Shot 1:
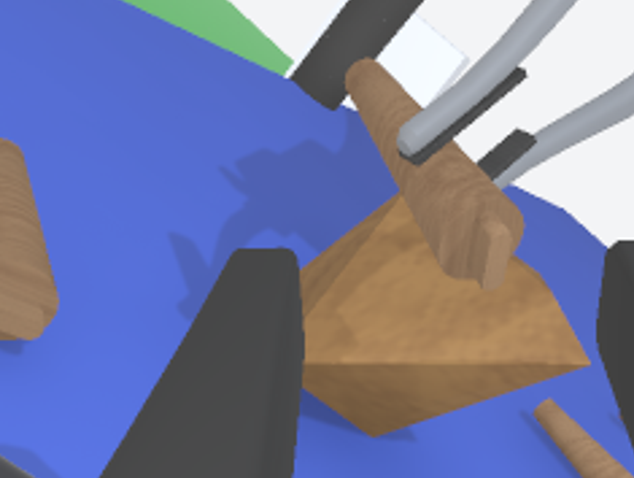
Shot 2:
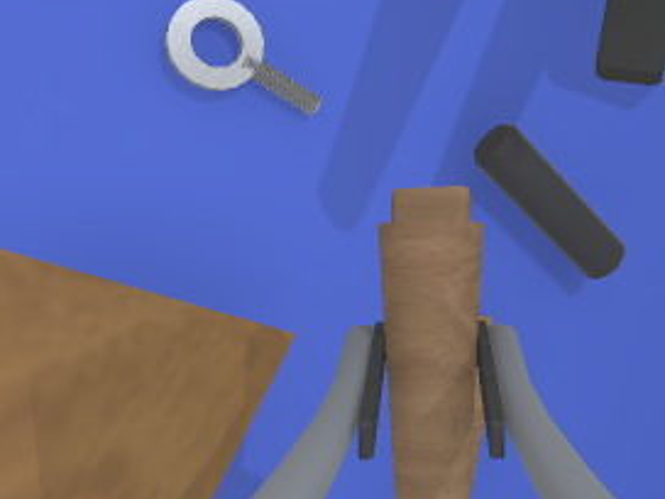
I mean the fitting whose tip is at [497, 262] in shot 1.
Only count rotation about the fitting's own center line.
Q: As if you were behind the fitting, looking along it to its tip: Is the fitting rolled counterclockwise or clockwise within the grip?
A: Counterclockwise

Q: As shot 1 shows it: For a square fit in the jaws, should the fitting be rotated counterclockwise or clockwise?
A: Counterclockwise
